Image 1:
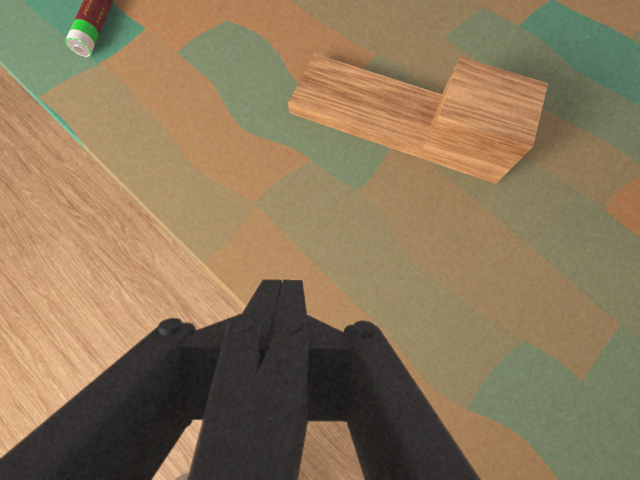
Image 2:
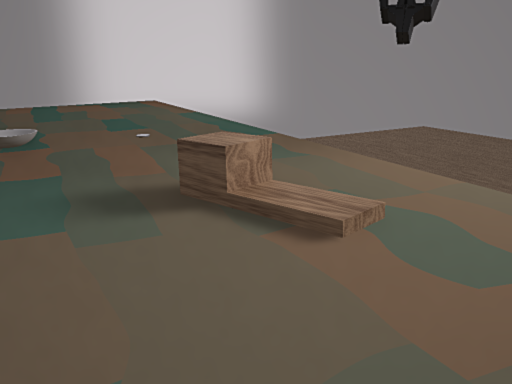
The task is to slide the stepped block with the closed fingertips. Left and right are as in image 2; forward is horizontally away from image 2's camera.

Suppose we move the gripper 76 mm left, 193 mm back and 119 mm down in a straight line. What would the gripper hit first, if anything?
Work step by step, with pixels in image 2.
Path of the gripper's tip: (402, 38) to (362, 219)
Height above the table: 128 mm to 8 mm
After 223 mm, a finger hits the stepped block at (366, 206).
Answer: The stepped block
